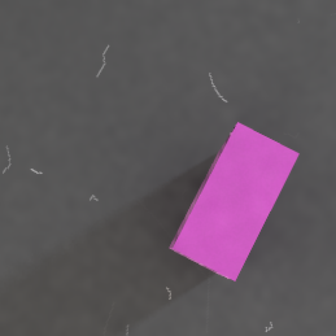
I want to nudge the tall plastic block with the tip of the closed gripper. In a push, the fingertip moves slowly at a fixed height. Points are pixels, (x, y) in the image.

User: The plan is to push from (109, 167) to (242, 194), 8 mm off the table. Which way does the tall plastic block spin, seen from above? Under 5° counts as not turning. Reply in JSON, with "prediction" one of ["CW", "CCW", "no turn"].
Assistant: {"prediction": "CW"}

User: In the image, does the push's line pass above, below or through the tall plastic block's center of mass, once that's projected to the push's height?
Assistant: Above it

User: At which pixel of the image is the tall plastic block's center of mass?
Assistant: (225, 206)

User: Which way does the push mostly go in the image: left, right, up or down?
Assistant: right
